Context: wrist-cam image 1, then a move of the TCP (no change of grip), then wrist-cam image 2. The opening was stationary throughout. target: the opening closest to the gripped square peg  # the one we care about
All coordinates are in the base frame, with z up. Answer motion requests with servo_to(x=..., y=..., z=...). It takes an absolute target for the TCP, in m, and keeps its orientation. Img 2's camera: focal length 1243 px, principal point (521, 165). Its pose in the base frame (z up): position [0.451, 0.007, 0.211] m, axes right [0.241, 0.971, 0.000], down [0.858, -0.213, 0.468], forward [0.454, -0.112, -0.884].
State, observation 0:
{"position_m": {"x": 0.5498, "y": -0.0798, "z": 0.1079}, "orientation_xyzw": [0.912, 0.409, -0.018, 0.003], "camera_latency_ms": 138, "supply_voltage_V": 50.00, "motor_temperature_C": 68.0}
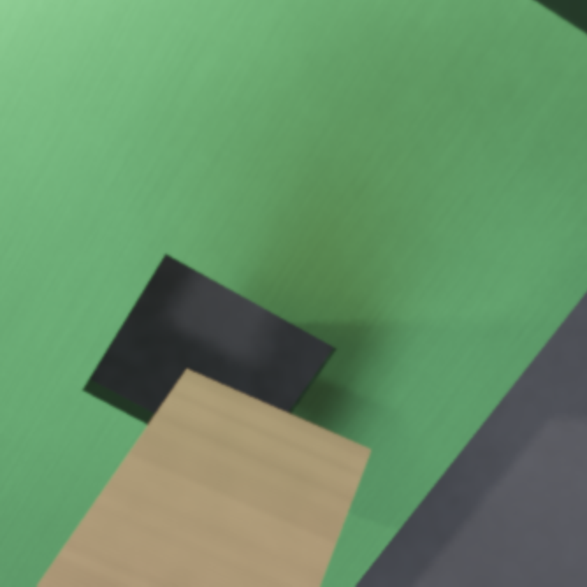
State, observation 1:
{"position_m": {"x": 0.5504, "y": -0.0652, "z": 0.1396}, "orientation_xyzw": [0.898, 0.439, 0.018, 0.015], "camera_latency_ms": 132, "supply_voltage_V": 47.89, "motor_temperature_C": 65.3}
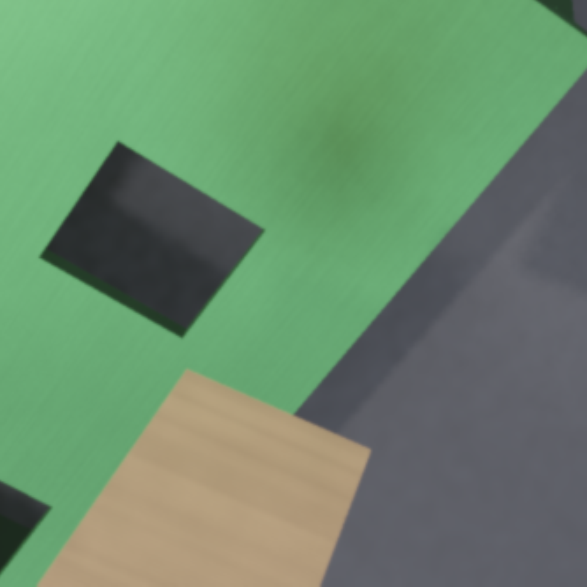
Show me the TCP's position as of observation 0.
{"x": 0.5498, "y": -0.0798, "z": 0.1079}

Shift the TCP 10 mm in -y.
servo_to(x=0.5504, y=-0.0752, z=0.1396)
